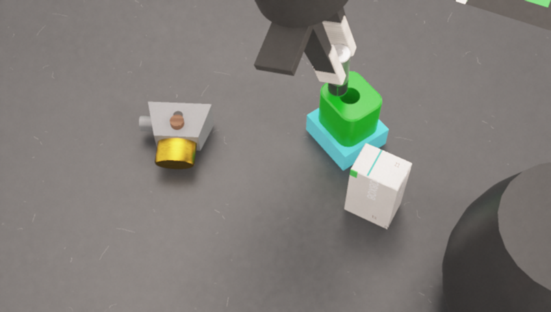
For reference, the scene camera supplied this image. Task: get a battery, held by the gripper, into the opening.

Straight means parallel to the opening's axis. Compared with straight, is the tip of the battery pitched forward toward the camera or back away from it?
The tip is pitched back away from the camera.
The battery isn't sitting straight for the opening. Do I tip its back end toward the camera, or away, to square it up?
Away
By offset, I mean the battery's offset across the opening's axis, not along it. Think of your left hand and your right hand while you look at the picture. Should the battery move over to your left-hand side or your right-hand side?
It should move over to the right-hand side.
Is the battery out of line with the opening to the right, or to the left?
left
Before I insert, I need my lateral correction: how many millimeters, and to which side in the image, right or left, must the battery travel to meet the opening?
9 mm, right
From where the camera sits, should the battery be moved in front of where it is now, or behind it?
in front
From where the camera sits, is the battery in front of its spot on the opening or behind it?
behind
